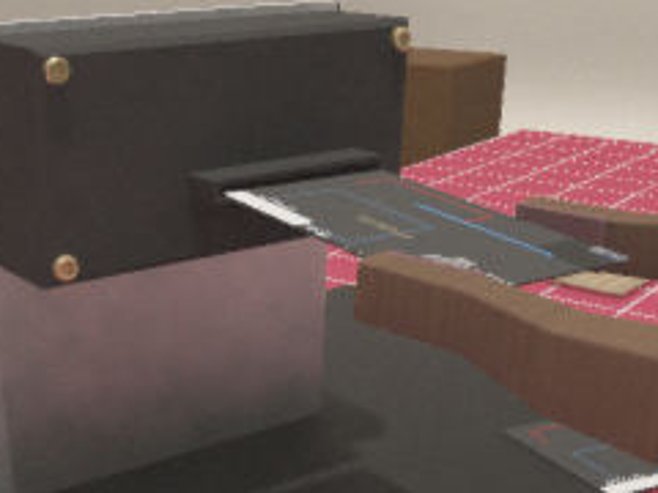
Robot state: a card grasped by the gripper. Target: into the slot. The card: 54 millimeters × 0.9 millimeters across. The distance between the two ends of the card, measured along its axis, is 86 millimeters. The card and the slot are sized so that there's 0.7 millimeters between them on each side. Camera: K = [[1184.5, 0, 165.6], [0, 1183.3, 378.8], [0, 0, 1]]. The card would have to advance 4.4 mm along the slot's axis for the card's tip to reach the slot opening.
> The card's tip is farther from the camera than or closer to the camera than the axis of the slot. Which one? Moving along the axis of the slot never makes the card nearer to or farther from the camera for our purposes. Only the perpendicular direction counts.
Closer
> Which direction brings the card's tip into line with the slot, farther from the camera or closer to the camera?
Farther
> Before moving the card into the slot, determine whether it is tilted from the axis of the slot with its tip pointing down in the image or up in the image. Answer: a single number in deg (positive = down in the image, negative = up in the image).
-4.1
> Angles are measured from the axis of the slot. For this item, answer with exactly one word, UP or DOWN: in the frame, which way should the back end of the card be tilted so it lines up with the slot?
UP
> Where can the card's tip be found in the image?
[306, 182]
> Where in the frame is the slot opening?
[302, 178]
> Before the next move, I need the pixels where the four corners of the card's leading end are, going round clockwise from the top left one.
[228, 192], [378, 170], [378, 173], [227, 195]
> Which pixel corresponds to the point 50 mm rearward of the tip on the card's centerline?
[433, 233]
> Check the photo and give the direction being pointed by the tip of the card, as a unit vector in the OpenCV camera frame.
[-0.52, -0.37, 0.77]
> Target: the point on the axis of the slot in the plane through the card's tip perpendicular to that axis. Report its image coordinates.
[312, 181]
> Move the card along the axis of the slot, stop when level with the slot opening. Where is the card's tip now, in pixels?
[295, 179]
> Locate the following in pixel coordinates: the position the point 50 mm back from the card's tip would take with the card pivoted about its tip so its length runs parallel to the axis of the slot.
[439, 219]
